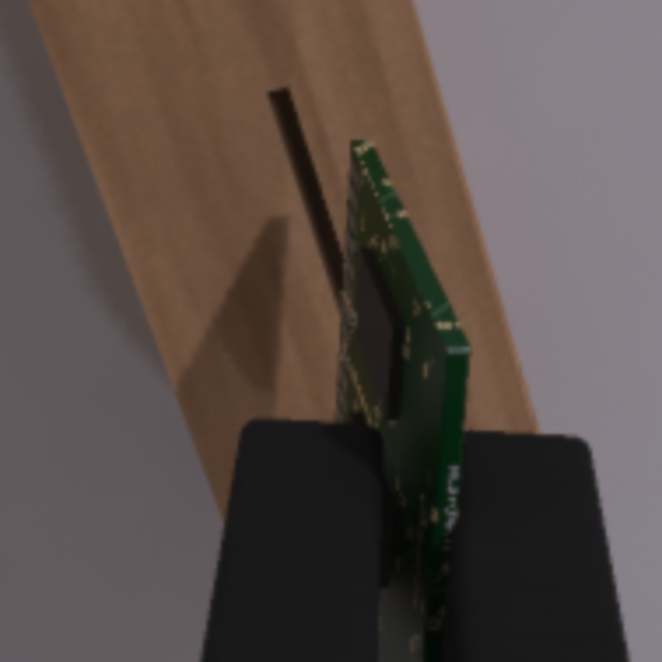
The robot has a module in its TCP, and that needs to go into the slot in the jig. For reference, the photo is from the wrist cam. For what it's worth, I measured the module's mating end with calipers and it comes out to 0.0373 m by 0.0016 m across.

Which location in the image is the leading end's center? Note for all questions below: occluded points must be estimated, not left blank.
[348, 346]
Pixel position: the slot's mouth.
[339, 280]
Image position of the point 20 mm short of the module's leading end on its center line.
[399, 489]
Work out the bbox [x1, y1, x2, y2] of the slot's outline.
[266, 86, 407, 458]
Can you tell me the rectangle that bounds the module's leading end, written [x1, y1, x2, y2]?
[327, 138, 370, 539]
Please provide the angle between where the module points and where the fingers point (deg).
13
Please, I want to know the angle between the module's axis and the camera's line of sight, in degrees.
33
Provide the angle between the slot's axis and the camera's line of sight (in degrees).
30
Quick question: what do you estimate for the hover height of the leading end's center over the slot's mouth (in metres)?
0.0082
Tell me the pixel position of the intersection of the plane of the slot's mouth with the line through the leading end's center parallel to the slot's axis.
[343, 295]
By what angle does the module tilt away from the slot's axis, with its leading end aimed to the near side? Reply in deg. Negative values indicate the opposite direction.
0
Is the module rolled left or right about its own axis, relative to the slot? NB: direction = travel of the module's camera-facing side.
right
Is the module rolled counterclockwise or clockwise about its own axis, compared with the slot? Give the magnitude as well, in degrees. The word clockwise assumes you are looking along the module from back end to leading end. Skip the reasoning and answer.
19° clockwise
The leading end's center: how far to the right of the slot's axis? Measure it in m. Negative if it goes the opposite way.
0.0002
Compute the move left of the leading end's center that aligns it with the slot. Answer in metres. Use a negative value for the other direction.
0.0002
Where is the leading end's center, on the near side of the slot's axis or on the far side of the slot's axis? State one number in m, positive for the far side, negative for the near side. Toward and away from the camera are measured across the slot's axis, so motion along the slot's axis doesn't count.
0.0015
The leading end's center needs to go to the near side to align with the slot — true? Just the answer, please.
yes
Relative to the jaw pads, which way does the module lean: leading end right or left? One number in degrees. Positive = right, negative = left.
-13
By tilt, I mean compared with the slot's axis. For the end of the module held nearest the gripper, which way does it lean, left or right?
right
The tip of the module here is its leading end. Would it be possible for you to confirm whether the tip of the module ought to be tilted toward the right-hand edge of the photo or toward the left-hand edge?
It ought to be tilted toward the right-hand edge.
